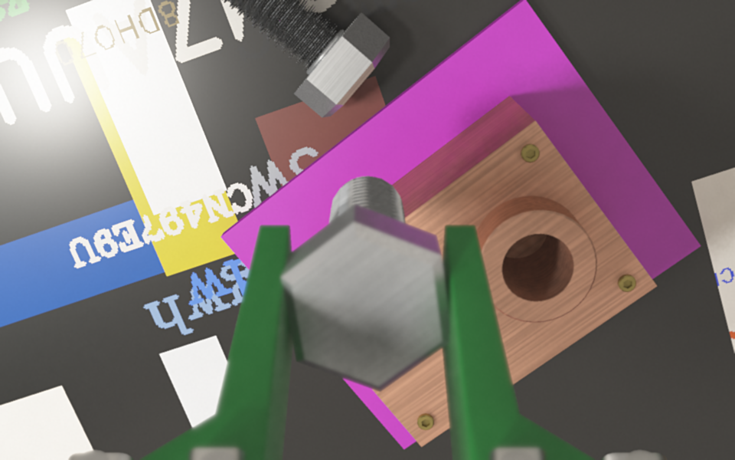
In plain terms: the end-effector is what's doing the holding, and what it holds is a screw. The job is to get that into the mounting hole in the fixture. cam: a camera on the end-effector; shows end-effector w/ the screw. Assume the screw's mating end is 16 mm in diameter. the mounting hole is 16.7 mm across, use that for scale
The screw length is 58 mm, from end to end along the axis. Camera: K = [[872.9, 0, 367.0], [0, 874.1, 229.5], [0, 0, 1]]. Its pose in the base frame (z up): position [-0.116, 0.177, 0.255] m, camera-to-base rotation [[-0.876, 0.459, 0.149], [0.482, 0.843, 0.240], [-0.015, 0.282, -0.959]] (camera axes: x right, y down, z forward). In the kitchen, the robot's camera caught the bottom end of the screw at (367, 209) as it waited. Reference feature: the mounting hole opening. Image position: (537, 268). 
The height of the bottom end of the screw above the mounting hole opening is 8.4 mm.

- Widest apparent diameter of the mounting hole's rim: 72 px
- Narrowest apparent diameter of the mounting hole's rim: 67 px
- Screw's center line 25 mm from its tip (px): (367, 245)
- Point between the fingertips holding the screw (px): (367, 270)
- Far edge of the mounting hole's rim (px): (546, 300)
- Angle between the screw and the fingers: 21.0 degrees
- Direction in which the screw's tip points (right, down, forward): [0.00, -0.30, 0.96]
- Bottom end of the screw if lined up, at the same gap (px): (544, 280)
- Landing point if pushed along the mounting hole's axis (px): (368, 200)

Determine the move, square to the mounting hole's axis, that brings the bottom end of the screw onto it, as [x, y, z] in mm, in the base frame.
[-26.8, 33.0, 0.0]

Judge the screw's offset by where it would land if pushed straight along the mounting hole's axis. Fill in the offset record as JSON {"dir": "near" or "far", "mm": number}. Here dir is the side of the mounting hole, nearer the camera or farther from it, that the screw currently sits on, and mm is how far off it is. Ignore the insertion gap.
{"dir": "near", "mm": 26.5}

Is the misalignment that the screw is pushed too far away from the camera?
No

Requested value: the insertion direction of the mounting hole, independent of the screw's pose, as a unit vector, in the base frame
[0.00, 0.00, -1.00]

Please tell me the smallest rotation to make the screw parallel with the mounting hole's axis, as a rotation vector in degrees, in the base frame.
[1, 0, 0]

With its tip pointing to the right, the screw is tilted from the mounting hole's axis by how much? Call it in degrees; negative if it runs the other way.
-0.6

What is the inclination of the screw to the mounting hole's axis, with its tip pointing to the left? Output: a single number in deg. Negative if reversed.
0.6

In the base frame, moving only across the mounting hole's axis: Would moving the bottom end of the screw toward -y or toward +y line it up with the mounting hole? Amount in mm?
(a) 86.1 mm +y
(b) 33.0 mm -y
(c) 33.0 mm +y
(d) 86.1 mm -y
c

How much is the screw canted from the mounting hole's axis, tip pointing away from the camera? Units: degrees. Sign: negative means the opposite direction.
-1.1
